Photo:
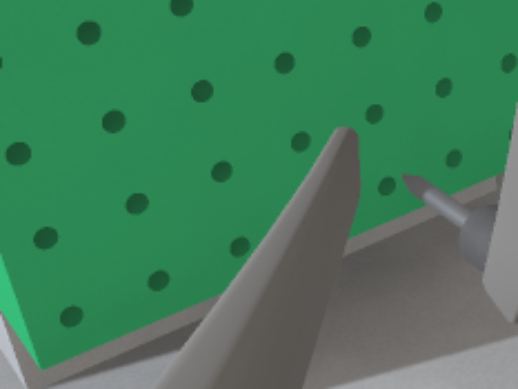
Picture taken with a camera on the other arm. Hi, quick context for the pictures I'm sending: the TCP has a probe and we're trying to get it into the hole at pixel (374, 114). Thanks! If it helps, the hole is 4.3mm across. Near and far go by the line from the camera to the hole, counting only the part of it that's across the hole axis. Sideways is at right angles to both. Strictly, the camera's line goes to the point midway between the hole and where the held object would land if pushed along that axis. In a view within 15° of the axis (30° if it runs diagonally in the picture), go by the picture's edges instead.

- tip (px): (402, 175)
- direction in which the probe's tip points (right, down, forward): [-0.55, -0.33, 0.76]
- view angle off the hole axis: 35 degrees
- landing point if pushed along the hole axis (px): (375, 157)
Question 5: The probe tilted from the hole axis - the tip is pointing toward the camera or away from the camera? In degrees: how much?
away, 2 degrees
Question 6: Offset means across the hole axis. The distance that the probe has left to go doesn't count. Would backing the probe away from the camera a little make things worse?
Yes
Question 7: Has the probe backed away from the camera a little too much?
Yes
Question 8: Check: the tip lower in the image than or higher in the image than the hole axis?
lower
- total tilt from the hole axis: 3 degrees
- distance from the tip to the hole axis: 10 mm
